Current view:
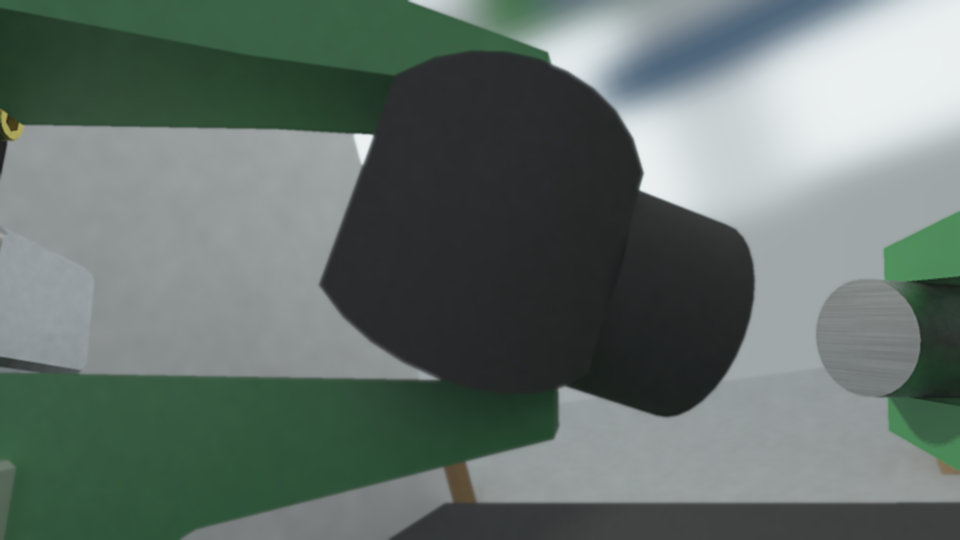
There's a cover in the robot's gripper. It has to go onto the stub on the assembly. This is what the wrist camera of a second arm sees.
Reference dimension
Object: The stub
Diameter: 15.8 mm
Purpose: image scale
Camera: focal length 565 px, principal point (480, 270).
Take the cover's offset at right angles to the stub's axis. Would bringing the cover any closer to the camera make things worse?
Yes
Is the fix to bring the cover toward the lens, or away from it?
Away from the lens, 6.6 mm.
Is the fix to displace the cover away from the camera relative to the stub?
Yes
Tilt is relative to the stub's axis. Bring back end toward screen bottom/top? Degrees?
Toward screen bottom, 16°
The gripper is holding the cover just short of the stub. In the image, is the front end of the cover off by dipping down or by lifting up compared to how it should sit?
down
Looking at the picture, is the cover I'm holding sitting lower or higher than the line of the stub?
higher
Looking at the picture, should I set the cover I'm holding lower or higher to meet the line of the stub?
lower
